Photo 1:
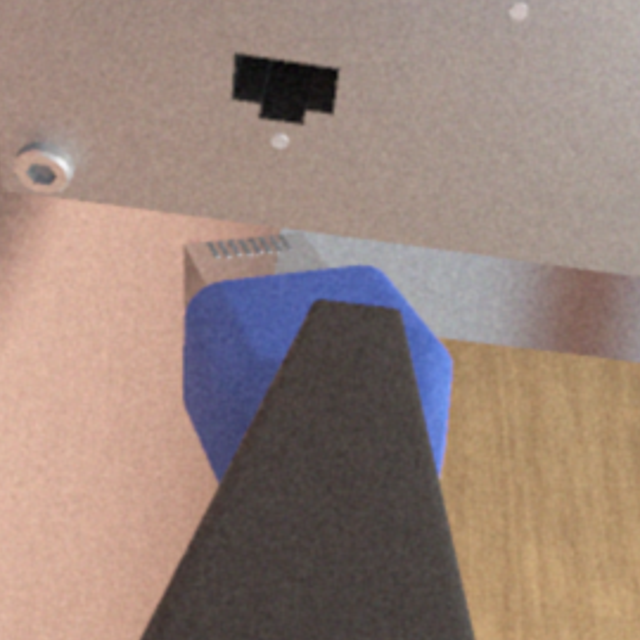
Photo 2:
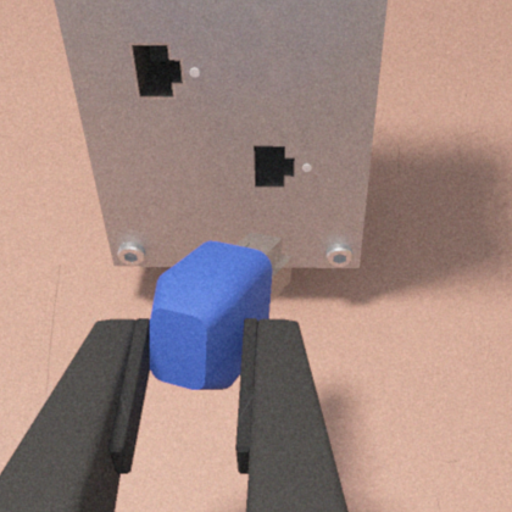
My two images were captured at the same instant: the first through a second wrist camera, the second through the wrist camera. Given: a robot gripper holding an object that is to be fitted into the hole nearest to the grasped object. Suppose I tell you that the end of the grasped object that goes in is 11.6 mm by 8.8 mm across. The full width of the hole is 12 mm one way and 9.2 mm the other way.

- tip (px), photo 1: (242, 267)
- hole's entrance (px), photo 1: (285, 84)
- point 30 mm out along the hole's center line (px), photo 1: (243, 269)
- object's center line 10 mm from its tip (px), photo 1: (271, 314)
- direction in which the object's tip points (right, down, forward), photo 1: [-0.44, -0.36, 0.83]
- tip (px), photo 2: (265, 262)
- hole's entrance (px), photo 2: (269, 167)
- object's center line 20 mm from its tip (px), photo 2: (221, 305)
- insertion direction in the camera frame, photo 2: [0.00, -0.64, 0.77]
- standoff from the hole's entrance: 29.9 mm
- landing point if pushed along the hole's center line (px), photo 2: (269, 167)
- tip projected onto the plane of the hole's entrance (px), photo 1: (284, 83)

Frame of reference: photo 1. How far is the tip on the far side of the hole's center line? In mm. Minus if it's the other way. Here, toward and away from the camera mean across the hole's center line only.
-0.1

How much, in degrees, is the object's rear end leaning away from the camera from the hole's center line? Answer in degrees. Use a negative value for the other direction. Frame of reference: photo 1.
-23

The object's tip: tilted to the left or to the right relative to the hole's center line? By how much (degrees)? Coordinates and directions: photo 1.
20° left
